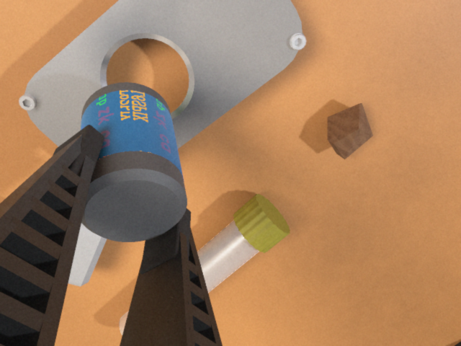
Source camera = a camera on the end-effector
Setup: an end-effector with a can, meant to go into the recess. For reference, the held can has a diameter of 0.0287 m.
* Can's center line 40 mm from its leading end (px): (133, 205)
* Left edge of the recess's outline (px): (106, 69)
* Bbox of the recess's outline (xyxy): [105, 38, 189, 119]
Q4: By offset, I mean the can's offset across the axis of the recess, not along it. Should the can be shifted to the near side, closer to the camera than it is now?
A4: Yes
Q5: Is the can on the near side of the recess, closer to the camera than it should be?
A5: No
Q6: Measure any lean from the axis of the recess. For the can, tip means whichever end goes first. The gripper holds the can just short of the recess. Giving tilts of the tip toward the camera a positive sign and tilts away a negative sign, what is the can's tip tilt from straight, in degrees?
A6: +13°
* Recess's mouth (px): (147, 81)
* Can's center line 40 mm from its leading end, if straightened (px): (111, 173)
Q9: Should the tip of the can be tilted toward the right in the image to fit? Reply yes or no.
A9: yes
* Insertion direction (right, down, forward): [-0.12, -0.48, 0.87]
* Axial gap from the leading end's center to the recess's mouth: 20.6 mm
